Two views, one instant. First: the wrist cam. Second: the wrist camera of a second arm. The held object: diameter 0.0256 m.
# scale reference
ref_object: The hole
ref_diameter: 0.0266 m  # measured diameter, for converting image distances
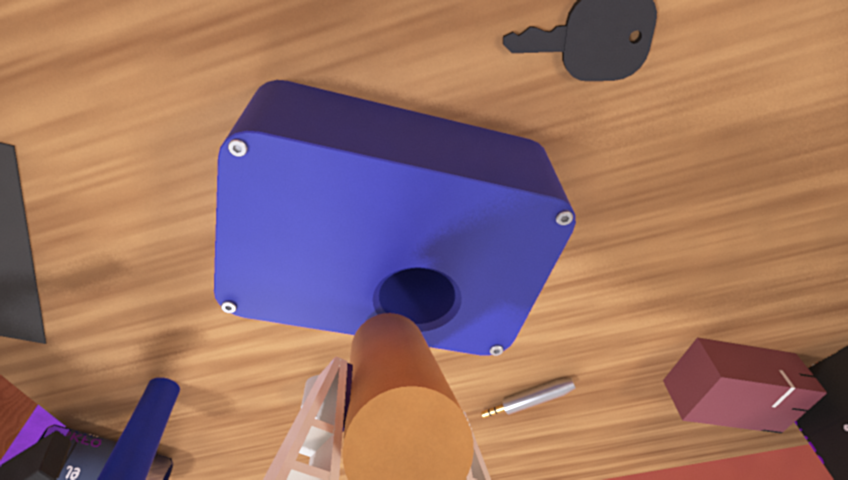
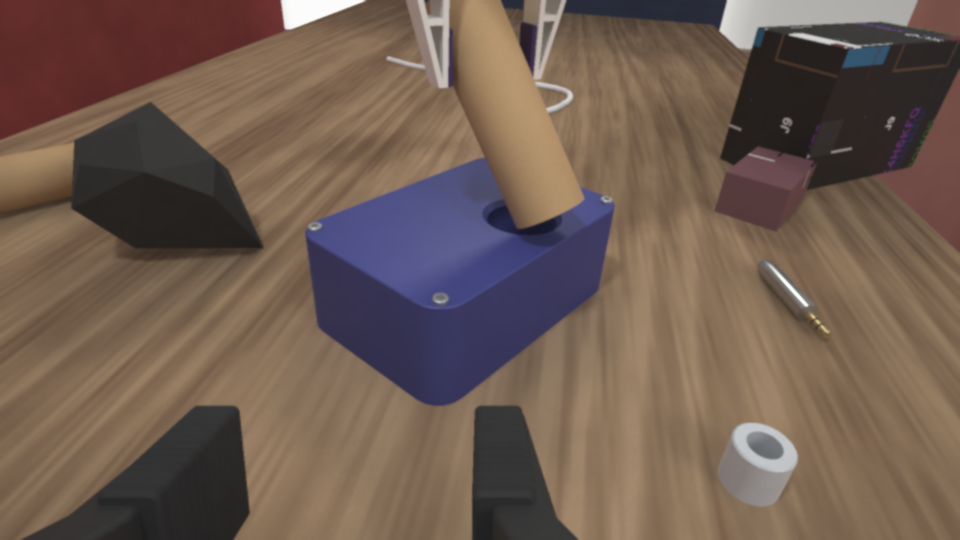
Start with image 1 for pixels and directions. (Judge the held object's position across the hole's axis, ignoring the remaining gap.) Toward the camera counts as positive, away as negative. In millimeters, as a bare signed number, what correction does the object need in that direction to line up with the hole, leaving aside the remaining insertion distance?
14.3
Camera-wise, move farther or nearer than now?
Nearer
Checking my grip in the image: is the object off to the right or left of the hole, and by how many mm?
Left, 9.8 mm
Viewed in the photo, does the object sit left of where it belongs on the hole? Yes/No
Yes
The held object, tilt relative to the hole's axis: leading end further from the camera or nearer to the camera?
Further
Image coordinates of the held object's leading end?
(388, 350)
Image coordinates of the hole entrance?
(417, 301)
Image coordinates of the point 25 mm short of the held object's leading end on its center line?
(392, 371)
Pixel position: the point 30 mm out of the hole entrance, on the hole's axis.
(418, 371)
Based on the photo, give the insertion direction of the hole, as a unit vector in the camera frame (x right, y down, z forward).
[-0.03, -0.60, 0.80]
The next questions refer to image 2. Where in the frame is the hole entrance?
(522, 215)
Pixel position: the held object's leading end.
(550, 212)
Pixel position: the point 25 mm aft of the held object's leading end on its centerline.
(521, 146)
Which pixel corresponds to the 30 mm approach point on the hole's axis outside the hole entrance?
(529, 140)
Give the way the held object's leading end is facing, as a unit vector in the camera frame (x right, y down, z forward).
[0.42, 0.89, 0.17]
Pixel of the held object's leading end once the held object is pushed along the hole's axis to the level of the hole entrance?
(547, 236)
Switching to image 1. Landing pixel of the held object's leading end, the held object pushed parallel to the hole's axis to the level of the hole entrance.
(389, 330)
